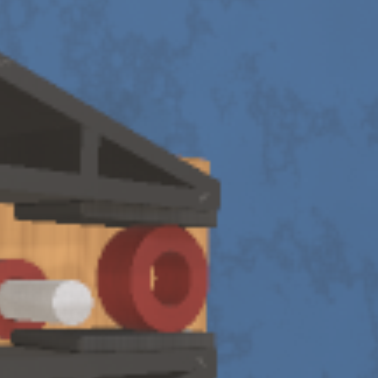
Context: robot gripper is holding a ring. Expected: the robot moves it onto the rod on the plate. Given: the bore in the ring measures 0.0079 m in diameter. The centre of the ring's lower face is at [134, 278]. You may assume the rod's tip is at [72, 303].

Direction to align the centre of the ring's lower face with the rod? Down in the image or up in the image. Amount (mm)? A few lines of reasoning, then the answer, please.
Leading end at [134, 278], rod at [72, 303]
Gap along the axis ≈ 21.6 mm
Pushed straight on, it lands at [76, 277]
Its miss has a component of 25.5 px up in the image
Scale that way ≈ 6.24 px/mm
Offset = 25.5 / 6.24 = 4.1 mm
So: down, 4.1 mm
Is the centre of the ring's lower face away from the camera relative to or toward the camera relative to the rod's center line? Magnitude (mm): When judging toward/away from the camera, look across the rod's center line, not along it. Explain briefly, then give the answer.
Leading end at [134, 278], rod at [72, 303]
Gap along the axis ≈ 21.6 mm
Pushed straight on, it lands at [76, 277]
Its miss has a component of 3.1 px away from the camera
Scale that way ≈ 5.56 px/mm
Offset = 3.1 / 5.56 = 0.6 mm
So: away, 0.6 mm
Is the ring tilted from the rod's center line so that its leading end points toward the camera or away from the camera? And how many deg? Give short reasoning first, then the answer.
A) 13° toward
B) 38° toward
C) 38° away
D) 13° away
If it were straight, the ring would be seen about 27° from end-on
It's seen about 40° from end-on
Its tail end leans 40 - 27 = 13° away from the camera, so its leading end points toward the camera
So: A
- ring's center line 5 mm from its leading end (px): [157, 278]
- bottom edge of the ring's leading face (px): [133, 329]
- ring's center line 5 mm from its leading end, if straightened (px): [150, 278]
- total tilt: 14°
